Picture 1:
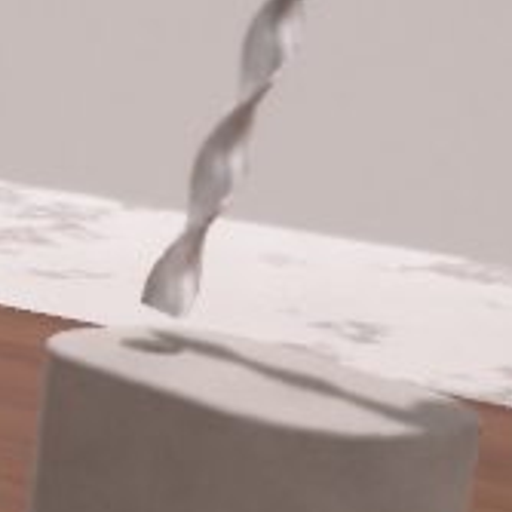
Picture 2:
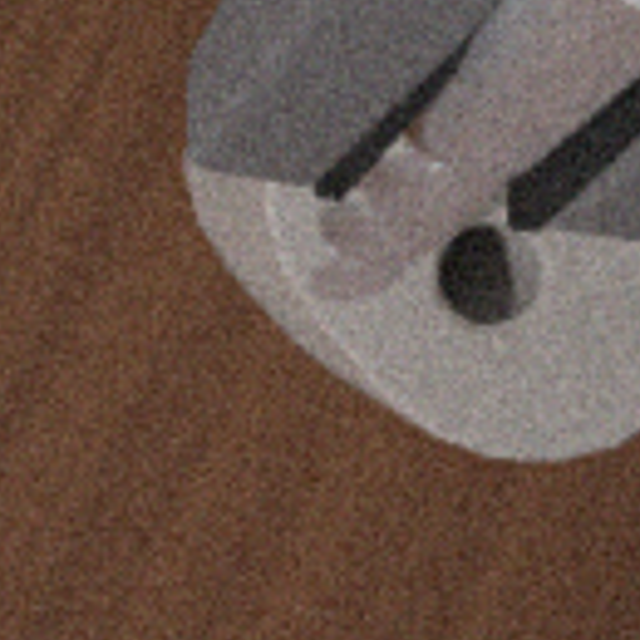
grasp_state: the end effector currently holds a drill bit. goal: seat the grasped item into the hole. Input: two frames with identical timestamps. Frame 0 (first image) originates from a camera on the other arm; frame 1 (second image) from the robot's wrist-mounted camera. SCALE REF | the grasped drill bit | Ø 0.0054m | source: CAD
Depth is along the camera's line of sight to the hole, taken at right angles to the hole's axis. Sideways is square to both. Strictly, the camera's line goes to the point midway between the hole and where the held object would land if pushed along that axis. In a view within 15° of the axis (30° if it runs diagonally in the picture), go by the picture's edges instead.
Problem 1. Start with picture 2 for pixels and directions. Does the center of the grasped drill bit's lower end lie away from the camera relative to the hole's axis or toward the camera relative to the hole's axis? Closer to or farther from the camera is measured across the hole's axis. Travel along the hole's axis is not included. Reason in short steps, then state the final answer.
Picture 2: leading end at (346, 257), hole at (492, 275)
Picture 1: leading end at (162, 311), hole at (152, 346)
Let g be the gap along the axis, d the offset away from picture 2's camera, and s the offset downward in picture 2
s ≈ 2.3 mm
In picture 2 it looks -7.2 mm out along the axis: 0.32 g + 0.95 d - 0.02 s = -7.2
In picture 1 it looks 3.6 mm out along the axis: 0.98 g - 0.18 d + 0.06 s = 3.6
Solving: g = 2.0 mm, d = -8.2 mm
=> toward
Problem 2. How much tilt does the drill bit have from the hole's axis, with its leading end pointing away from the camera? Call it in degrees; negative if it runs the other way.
12
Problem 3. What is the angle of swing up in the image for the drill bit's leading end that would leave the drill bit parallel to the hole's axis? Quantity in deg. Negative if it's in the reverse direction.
11
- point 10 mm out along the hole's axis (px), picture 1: (165, 245)
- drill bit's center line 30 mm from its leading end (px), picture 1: (273, 36)
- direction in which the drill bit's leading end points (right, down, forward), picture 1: [-0.37, 0.93, 0.03]
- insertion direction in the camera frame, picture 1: [-0.12, 0.98, 0.16]
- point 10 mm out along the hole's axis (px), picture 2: (552, 300)
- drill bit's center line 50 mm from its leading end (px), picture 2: (528, 75)
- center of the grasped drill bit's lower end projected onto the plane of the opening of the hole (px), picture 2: (337, 252)
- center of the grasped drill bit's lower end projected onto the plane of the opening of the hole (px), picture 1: (159, 331)
